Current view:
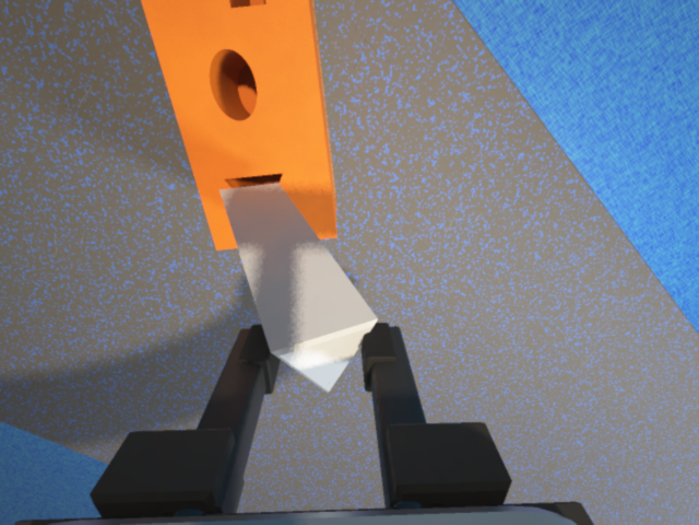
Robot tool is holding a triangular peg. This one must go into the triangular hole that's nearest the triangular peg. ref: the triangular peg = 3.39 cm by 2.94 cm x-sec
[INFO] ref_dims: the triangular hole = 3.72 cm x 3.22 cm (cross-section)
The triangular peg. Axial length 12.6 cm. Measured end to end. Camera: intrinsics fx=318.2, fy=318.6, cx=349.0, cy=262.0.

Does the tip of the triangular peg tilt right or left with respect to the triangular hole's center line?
left
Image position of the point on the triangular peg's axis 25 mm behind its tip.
[260, 218]
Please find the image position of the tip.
[251, 201]
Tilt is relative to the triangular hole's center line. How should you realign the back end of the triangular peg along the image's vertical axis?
Tilt it up
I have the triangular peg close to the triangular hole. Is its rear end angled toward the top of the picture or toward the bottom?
Bottom
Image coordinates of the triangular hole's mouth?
[257, 193]
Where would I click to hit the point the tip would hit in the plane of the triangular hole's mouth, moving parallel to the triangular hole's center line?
[256, 195]
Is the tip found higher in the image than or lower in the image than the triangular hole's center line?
lower
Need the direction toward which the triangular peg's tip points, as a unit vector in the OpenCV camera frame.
[-0.42, -0.53, 0.74]
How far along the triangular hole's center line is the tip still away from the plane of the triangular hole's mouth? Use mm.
13.4 mm
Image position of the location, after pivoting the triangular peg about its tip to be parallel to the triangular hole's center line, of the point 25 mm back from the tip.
[240, 213]
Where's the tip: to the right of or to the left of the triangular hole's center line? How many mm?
0.6 mm left
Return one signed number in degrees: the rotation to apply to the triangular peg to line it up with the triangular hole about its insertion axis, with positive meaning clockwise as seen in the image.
-6
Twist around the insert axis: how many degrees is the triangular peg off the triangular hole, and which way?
6°, clockwise
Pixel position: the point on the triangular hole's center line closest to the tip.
[252, 198]
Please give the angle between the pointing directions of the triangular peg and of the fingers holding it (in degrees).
25
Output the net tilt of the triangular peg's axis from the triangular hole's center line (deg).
24
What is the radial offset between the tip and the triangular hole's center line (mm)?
1.7
